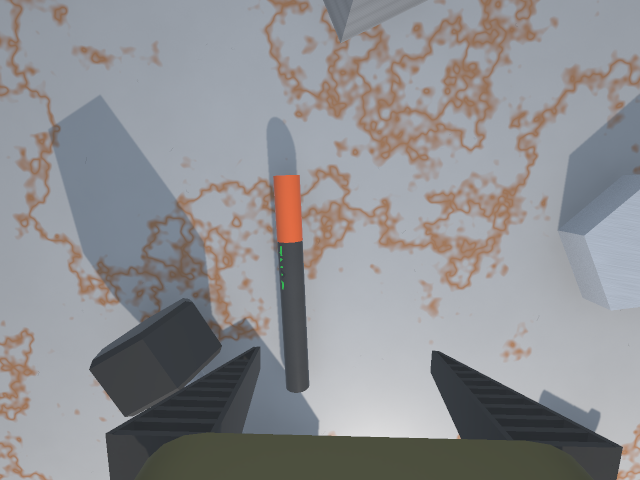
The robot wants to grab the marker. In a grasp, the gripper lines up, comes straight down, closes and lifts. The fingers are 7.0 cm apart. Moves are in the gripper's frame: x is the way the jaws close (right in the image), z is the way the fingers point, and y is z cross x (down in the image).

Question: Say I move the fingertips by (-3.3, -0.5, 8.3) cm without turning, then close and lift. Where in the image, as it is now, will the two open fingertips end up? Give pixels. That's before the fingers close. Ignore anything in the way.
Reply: (233, 283) and (340, 285)

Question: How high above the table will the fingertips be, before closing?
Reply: 0.3 cm

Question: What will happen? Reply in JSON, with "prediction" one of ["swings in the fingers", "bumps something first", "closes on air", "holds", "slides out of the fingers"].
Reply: {"prediction": "holds"}

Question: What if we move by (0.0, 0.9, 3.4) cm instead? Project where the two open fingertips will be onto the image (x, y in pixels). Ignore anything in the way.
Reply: (273, 338) and (408, 341)

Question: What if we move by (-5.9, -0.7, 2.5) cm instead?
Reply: (149, 314) and (293, 317)

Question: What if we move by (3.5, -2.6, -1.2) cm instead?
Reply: (348, 310) and (544, 314)

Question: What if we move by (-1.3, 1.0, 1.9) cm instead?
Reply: (241, 355) and (389, 358)
